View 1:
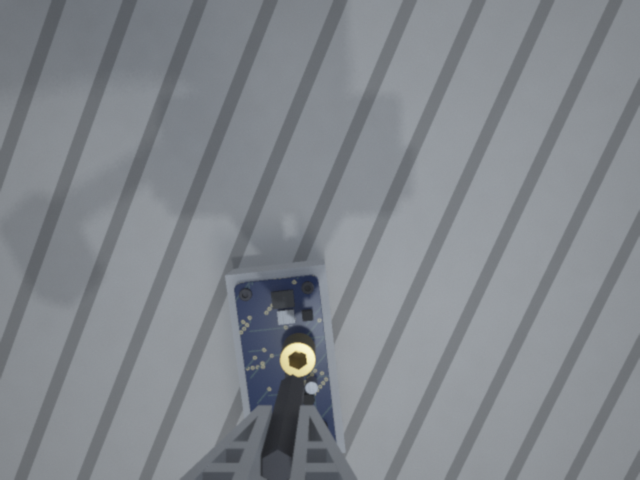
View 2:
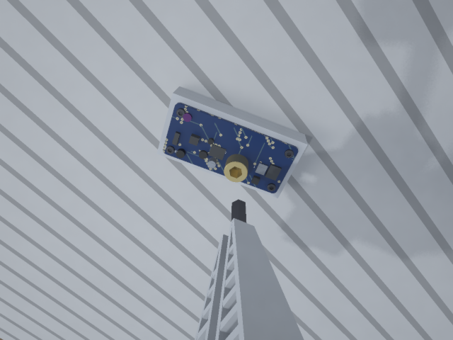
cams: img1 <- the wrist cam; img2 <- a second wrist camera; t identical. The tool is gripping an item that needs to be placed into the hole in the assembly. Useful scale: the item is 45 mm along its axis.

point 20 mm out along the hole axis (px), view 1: (295, 381)
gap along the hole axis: 34 mm

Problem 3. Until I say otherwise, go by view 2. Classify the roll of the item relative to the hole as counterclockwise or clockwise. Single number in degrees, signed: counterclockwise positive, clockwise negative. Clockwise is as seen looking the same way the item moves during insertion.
-6

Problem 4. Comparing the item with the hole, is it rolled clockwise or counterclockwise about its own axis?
clockwise
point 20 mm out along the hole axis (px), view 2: (232, 188)

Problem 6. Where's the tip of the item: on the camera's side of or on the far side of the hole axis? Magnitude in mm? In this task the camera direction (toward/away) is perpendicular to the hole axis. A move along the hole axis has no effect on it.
far side, 2 mm
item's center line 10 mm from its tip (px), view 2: (238, 215)
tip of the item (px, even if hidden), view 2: (238, 205)
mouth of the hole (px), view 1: (297, 360)
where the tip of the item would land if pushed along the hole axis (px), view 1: (297, 348)
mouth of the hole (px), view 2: (235, 172)
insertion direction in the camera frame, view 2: [0.12, -0.49, 0.87]
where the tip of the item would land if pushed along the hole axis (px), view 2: (242, 175)
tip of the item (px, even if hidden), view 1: (292, 386)
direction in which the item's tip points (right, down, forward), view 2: [0.03, -0.51, 0.86]
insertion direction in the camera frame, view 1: [-0.02, -0.09, 1.00]

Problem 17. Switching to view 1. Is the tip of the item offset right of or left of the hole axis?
left
